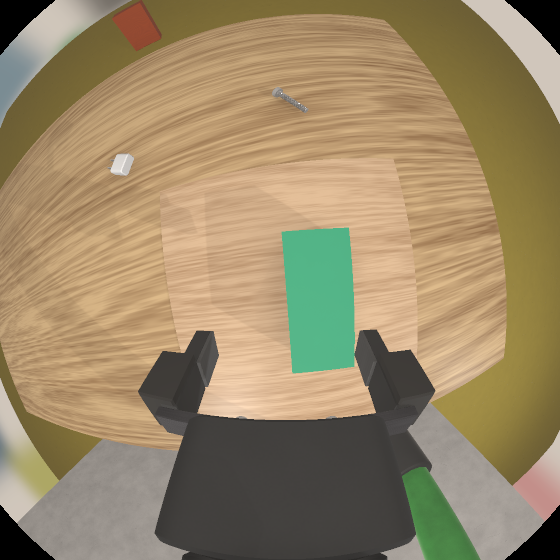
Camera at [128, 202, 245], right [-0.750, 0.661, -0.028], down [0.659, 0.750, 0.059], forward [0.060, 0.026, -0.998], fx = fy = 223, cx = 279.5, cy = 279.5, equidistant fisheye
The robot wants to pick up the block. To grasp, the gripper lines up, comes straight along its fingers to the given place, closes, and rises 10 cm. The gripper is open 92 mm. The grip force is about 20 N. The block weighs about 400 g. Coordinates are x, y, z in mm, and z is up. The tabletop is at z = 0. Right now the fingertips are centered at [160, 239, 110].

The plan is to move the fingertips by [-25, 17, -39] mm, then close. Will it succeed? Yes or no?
No
